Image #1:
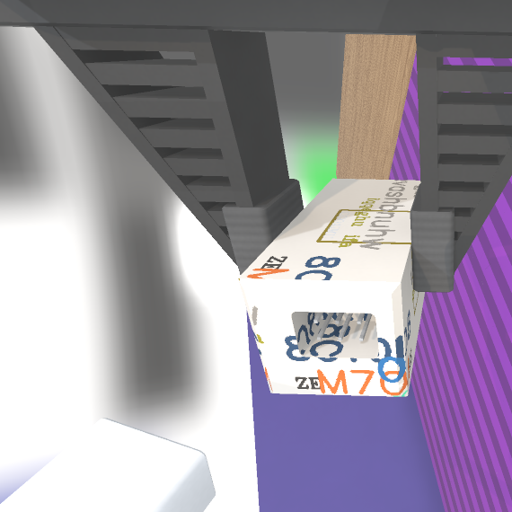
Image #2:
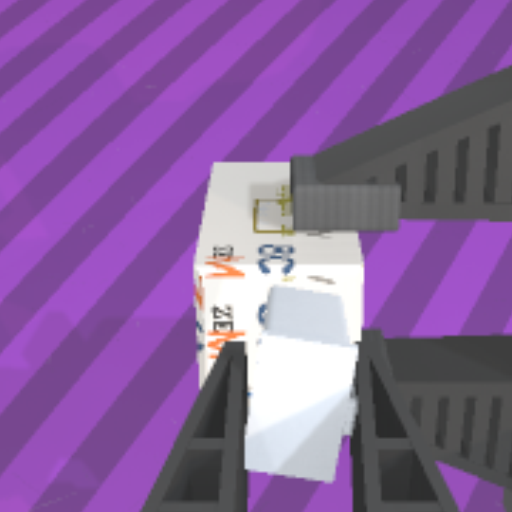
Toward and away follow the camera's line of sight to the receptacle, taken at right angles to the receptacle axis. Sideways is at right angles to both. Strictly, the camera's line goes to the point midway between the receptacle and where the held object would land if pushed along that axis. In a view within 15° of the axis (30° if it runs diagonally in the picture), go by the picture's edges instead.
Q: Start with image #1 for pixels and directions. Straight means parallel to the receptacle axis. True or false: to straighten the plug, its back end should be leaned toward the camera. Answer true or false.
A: true
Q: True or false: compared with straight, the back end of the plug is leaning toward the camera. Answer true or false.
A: false
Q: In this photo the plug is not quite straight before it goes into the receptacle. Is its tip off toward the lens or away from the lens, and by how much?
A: Toward the lens, 7.4°
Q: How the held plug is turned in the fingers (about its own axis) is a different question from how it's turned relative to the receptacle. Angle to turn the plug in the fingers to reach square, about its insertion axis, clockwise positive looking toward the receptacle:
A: -9.3°
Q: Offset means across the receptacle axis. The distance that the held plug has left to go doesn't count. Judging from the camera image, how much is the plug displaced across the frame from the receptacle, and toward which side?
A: 14.0 mm toward the left
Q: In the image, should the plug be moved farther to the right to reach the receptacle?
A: Yes
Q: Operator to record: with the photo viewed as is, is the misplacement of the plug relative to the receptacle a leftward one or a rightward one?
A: Leftward
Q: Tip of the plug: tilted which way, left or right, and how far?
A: 9.2° to the right
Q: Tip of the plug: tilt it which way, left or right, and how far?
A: 9.2° to the left
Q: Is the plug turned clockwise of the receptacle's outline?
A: Yes.
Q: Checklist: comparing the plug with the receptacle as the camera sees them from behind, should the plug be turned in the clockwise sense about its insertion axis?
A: No
